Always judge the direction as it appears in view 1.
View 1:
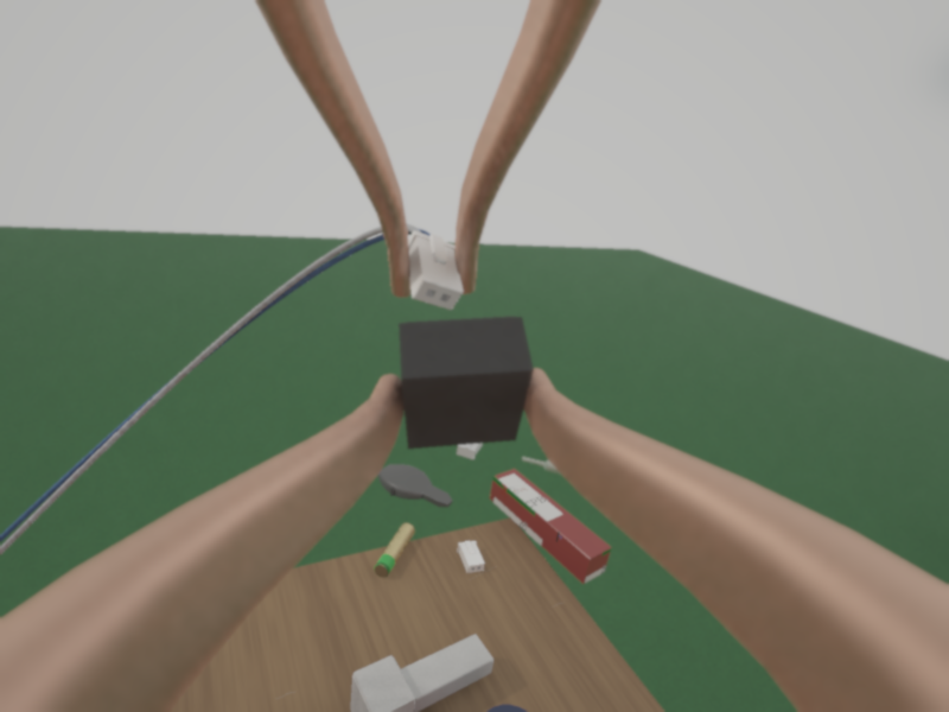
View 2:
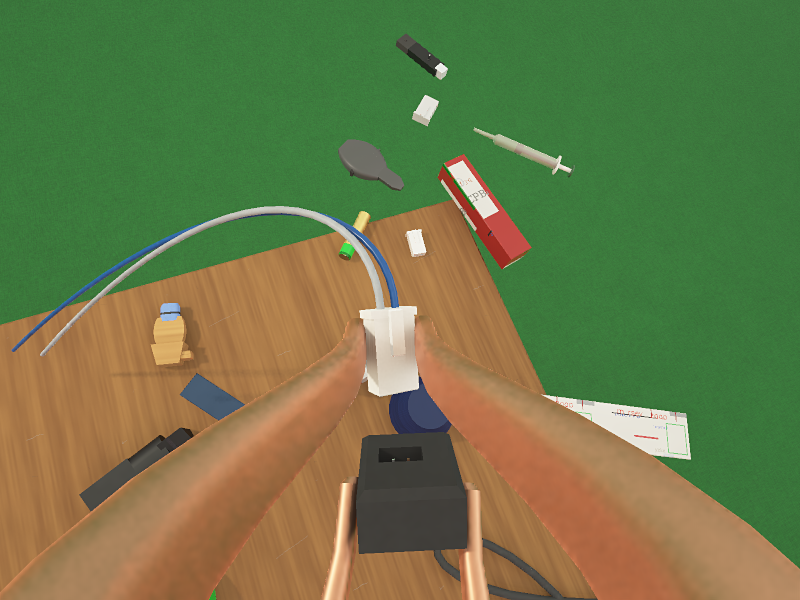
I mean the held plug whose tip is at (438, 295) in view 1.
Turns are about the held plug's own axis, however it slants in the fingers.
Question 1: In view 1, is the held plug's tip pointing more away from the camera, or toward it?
toward

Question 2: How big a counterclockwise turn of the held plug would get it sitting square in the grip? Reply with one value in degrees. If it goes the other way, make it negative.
26
